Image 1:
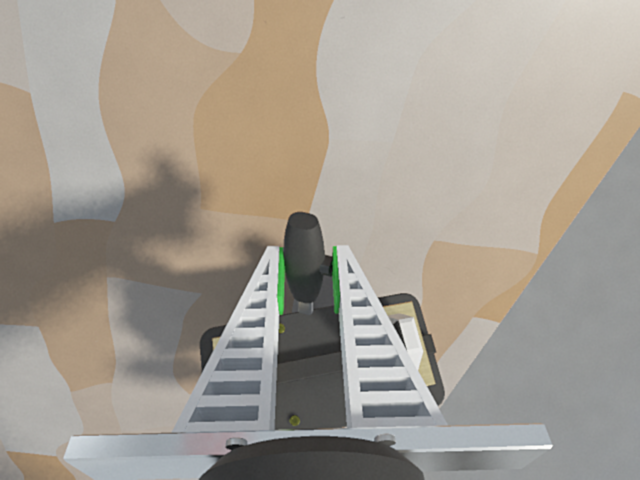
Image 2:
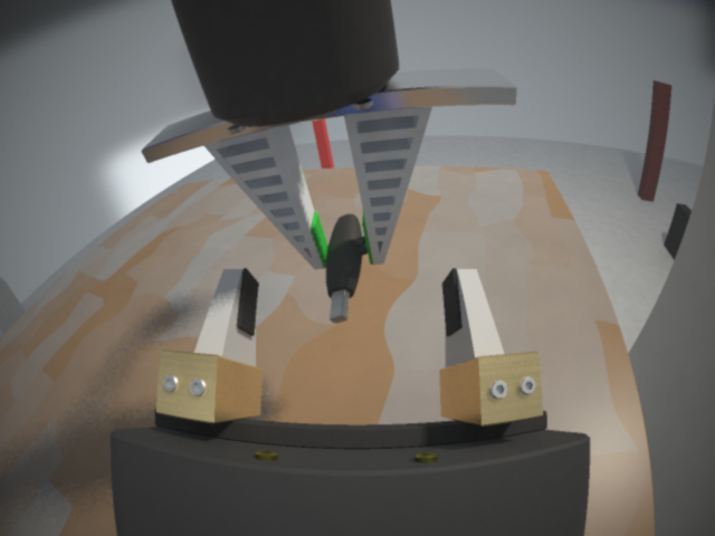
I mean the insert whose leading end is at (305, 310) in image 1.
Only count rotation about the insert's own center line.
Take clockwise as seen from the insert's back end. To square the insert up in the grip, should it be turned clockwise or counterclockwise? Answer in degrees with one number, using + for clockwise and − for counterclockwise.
-19
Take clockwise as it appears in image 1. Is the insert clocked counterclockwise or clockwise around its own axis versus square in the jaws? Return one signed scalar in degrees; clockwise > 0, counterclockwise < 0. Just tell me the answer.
+19
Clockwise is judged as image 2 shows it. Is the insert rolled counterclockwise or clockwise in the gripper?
counterclockwise
